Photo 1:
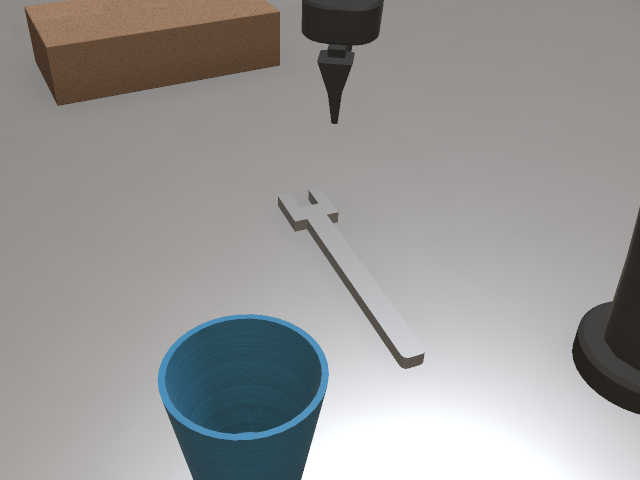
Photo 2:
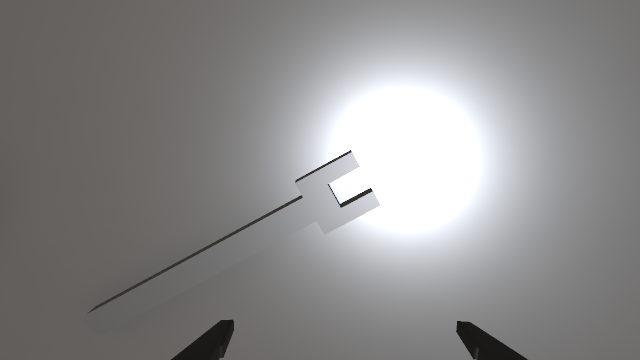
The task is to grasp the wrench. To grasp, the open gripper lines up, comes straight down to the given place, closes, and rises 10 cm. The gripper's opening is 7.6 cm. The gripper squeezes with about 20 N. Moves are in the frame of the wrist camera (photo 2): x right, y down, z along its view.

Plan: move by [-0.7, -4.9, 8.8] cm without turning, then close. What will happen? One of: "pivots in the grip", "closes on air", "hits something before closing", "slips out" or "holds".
closes on air

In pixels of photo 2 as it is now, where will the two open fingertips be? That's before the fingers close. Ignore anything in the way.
[258, 181] and [386, 182]

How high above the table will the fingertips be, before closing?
1.2 cm
